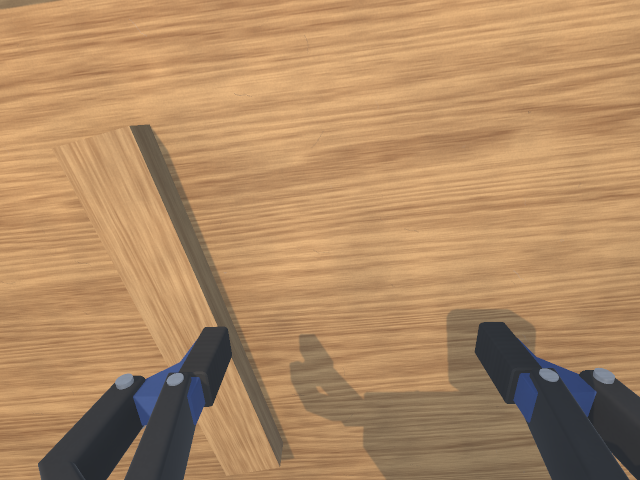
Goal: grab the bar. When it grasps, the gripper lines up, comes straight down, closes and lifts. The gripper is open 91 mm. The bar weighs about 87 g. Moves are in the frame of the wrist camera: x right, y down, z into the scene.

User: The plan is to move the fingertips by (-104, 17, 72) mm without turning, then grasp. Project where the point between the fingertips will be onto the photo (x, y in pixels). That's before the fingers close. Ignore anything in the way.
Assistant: (164, 331)

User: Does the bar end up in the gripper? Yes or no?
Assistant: Yes

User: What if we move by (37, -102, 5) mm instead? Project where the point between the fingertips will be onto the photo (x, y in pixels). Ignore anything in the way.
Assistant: (446, 72)

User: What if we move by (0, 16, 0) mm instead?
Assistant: (351, 383)

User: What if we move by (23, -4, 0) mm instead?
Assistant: (414, 329)

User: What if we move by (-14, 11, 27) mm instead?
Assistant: (315, 346)

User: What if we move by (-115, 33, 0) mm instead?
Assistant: (41, 429)

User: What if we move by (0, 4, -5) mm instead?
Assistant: (353, 354)

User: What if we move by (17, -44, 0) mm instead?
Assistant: (397, 220)

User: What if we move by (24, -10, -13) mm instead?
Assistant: (428, 322)
